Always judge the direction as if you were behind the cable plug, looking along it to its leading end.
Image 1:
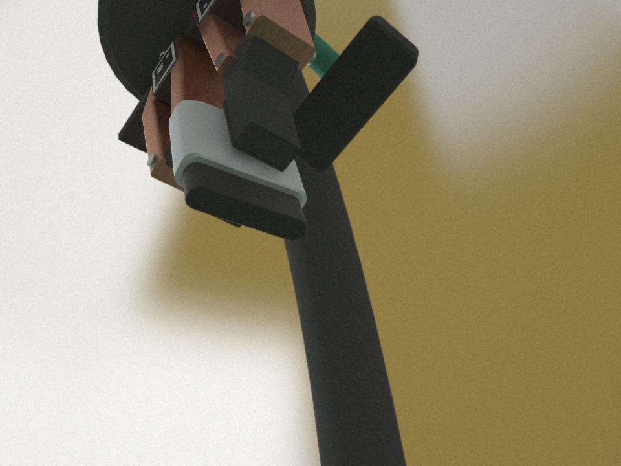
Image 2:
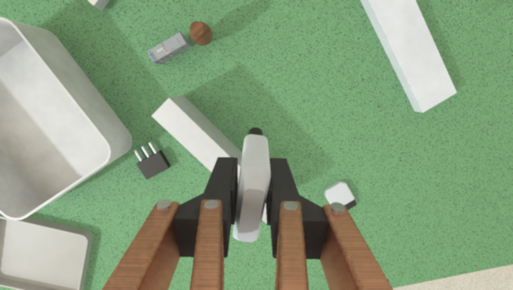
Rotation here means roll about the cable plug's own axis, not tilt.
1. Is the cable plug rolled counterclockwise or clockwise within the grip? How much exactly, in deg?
7° clockwise
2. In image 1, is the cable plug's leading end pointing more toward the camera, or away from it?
toward
